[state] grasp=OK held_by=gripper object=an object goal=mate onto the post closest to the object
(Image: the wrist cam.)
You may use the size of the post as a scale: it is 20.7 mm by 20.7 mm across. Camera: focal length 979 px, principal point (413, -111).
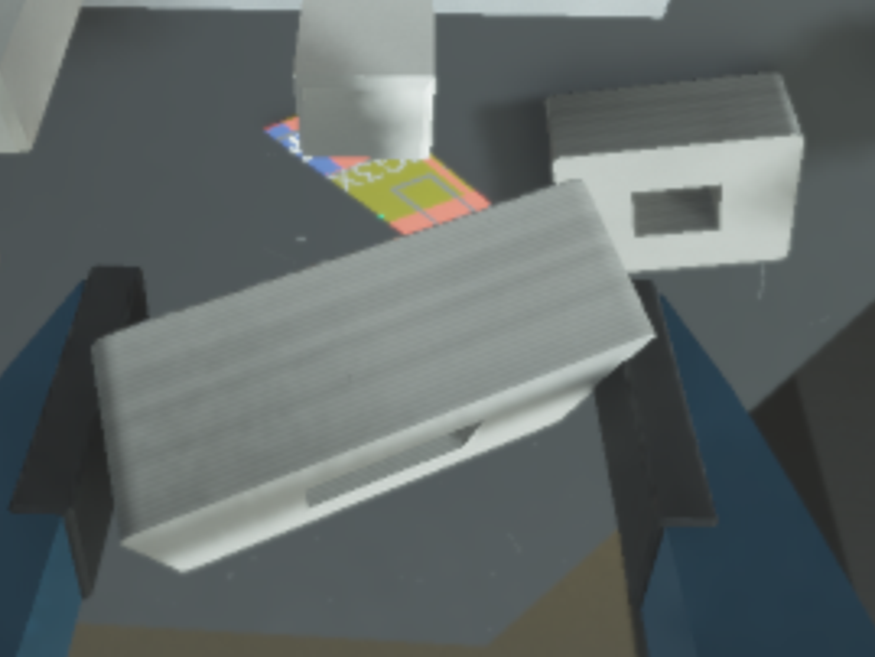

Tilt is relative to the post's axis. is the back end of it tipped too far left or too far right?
right
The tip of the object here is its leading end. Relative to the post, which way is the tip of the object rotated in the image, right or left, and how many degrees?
Left, 20 degrees
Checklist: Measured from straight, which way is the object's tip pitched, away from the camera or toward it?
The tip is pitched 12° toward the camera.
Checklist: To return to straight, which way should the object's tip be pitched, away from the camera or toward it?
The tip should be pitched 12° away from the camera.
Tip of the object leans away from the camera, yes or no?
No
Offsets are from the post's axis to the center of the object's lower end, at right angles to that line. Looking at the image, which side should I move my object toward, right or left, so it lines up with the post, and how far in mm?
Right, 0.8 mm
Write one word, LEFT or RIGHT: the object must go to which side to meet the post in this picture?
RIGHT
